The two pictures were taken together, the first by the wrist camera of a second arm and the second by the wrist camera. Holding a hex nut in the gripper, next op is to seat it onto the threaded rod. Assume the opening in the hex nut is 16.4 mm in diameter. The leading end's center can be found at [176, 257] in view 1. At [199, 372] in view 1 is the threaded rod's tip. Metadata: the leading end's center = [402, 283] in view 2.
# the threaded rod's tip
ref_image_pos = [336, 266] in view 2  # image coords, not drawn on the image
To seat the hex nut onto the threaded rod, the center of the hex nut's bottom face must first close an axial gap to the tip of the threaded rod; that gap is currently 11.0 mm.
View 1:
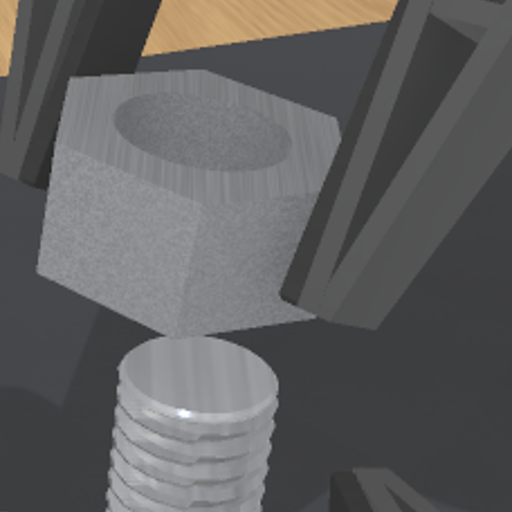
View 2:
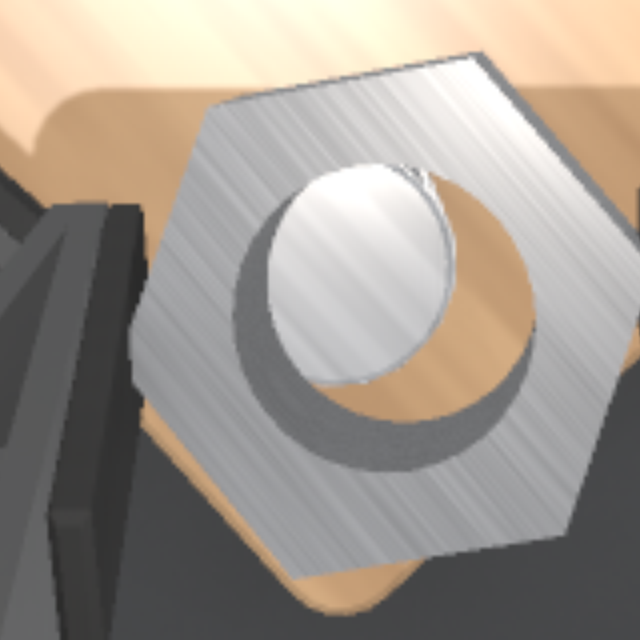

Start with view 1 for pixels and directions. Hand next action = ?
Tilt the hex nut's back end 5° left and 3° farther from the camera, pivoting on its leading end. Shift the hex nut 3.5 mm right and 2.2 mm closer to the camera. Then slide it straight on.
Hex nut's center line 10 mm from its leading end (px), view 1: [195, 165]
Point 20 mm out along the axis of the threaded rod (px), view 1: [222, 185]
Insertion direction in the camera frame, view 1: [-0.03, 0.89, 0.45]
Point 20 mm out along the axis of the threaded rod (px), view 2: [331, 309]
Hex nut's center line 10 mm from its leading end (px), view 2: [388, 307]
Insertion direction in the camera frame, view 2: [0.02, 0.08, 1.00]
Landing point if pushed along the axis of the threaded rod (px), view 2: [399, 261]
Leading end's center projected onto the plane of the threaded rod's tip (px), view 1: [165, 356]
